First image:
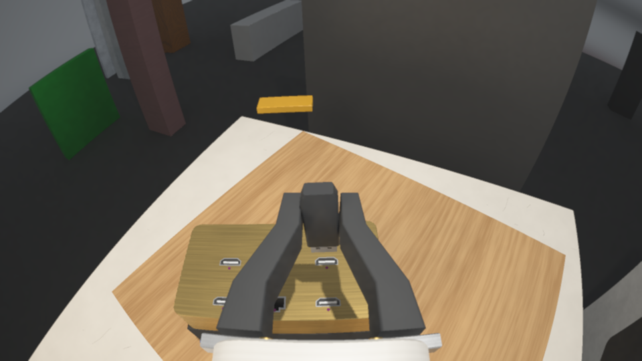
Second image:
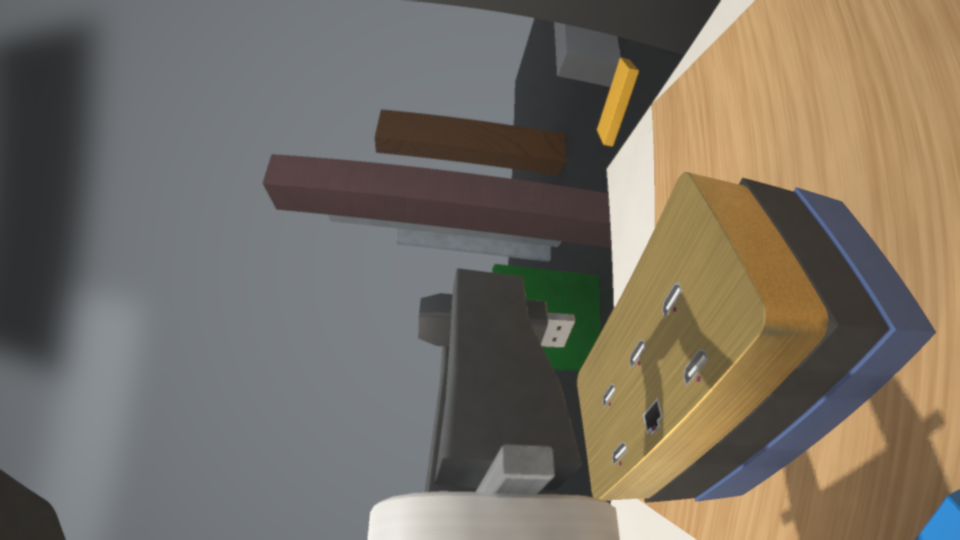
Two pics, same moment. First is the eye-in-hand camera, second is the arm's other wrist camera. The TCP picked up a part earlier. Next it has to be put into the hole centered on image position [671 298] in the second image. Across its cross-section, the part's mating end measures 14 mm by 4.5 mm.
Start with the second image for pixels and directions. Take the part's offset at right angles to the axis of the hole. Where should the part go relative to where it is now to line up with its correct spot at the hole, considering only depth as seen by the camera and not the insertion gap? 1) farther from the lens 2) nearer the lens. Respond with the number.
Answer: 1
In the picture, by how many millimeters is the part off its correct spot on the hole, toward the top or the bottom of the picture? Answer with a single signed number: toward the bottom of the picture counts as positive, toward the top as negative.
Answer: +14 mm
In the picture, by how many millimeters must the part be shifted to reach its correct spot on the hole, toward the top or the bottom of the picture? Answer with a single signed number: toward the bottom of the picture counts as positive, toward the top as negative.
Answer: -14 mm
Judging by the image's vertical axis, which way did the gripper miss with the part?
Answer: Down
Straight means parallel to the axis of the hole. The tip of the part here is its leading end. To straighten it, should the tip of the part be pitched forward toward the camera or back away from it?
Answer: The tip should be pitched back away from the camera.
